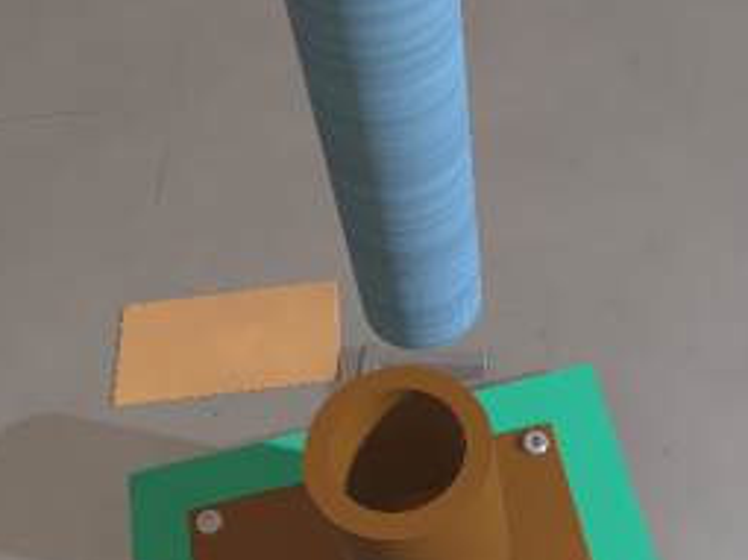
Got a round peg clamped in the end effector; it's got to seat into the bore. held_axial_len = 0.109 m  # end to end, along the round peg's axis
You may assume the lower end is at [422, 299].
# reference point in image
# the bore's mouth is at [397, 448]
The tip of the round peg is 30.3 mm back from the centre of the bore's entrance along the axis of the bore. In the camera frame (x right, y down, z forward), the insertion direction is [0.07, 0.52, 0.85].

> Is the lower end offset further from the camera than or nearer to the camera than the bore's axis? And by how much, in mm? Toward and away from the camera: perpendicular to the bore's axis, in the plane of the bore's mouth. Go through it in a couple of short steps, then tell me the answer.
Lower end at [422, 299], bore at [397, 448]
Gap along the axis ≈ 30.3 mm
Pushed straight in, it lands at [441, 383]
Its miss has a component of 50.8 px further from the camera
Scale that way ≈ 4.44 px/mm
Offset = 50.8 / 4.44 = 11.4 mm
Final answer: further, 11.4 mm

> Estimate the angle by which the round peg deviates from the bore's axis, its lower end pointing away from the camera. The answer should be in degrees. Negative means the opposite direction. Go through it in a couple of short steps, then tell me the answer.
If it were straight, the round peg would be seen about 35° from end-on
It's seen about 34° from end-on
Its back end leans 35 - 34 = 1° nearer to the camera, so its lower end points further from the camera
Final answer: 1

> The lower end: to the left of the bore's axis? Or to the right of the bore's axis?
right
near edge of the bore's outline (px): [413, 509]
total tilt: 2°
